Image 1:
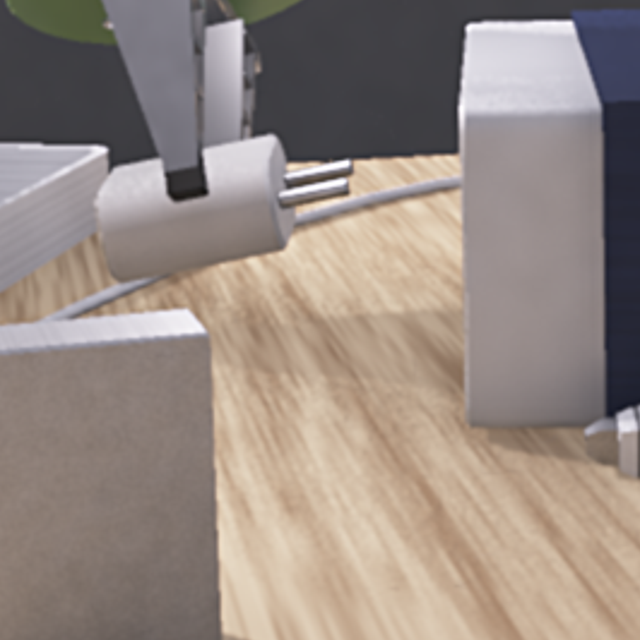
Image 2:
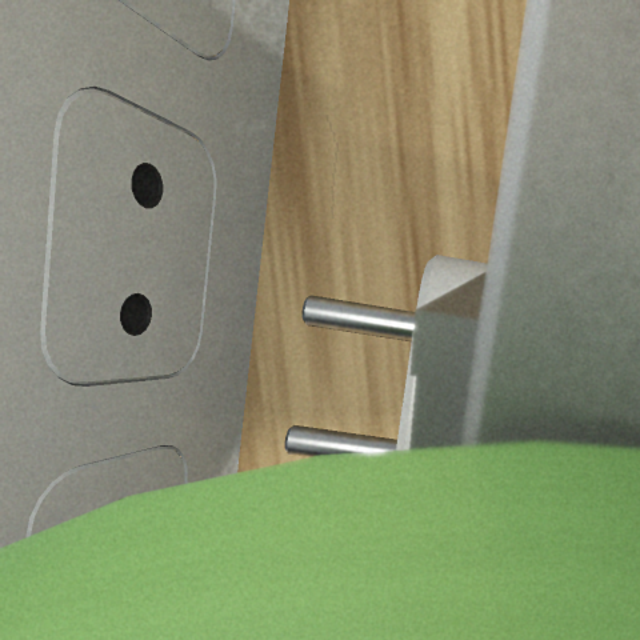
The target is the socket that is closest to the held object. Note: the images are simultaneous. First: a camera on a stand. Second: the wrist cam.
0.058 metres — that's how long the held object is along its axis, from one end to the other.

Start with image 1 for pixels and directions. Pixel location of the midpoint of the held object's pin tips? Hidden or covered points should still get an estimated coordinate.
[351, 176]
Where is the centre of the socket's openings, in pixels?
[466, 193]
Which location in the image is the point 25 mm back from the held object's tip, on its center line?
[247, 198]
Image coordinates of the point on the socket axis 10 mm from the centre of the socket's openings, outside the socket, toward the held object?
[422, 193]
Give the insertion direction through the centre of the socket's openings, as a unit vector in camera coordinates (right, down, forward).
[0.99, -0.02, -0.13]
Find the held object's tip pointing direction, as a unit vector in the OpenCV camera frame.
[0.97, -0.21, -0.16]
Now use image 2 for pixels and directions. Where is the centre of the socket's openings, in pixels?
[142, 251]
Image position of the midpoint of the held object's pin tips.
[297, 374]
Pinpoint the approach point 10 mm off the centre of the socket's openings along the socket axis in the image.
[204, 261]
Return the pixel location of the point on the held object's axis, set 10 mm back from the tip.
[366, 385]
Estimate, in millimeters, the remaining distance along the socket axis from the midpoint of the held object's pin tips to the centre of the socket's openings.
26.9 mm
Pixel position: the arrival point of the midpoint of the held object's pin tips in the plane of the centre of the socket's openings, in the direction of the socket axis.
[125, 344]
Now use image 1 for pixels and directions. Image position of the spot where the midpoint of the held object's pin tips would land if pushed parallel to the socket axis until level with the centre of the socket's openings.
[467, 175]
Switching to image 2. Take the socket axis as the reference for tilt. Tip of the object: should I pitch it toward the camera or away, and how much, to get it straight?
Away, 11°
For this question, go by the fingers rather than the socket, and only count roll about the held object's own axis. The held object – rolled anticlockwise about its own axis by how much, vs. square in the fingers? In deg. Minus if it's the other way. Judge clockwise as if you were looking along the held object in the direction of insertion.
-31
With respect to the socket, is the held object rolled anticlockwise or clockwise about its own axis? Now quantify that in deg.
3° clockwise
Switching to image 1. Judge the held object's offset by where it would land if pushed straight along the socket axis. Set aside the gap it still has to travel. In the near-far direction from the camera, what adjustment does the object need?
Move it nearer the camera.
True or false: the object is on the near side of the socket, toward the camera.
False
